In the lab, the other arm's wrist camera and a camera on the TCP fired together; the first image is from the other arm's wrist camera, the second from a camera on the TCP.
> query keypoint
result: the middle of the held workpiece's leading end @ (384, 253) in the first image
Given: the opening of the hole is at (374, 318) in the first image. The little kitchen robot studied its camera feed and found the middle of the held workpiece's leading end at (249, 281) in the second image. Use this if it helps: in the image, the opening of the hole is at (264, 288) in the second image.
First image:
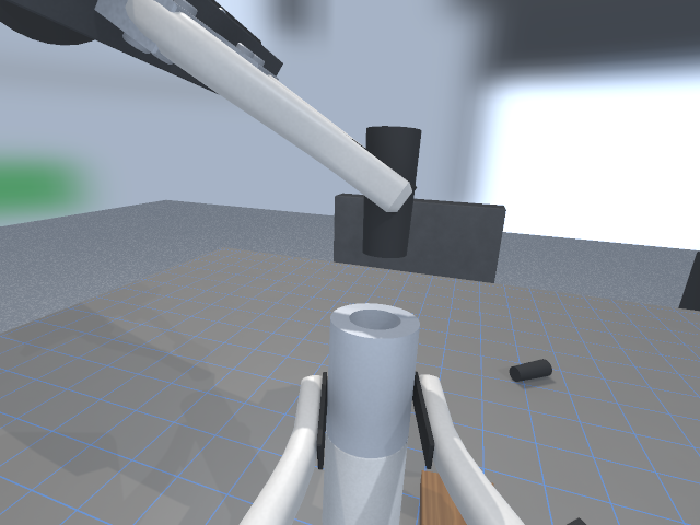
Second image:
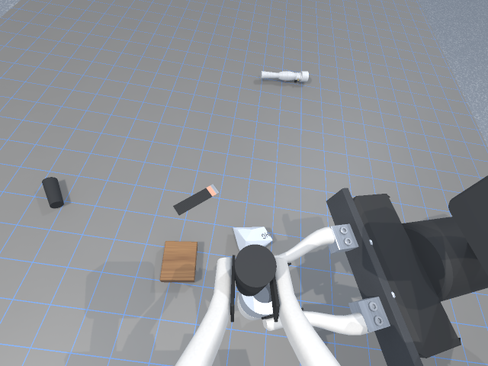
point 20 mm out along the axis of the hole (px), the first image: (380, 248)
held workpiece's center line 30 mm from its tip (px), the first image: (392, 144)
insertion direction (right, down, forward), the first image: [-0.05, 0.97, 0.24]
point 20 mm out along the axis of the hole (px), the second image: (269, 281)
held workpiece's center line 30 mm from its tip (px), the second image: (254, 267)
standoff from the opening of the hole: 17 mm
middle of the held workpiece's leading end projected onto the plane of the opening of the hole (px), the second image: (247, 287)
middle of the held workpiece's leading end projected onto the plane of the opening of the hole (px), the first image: (380, 307)

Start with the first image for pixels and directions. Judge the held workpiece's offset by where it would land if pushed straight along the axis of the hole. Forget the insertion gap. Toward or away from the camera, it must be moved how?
Toward the camera

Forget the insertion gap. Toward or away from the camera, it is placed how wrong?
Too far away from the camera

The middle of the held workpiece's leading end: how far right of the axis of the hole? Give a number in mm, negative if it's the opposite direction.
1
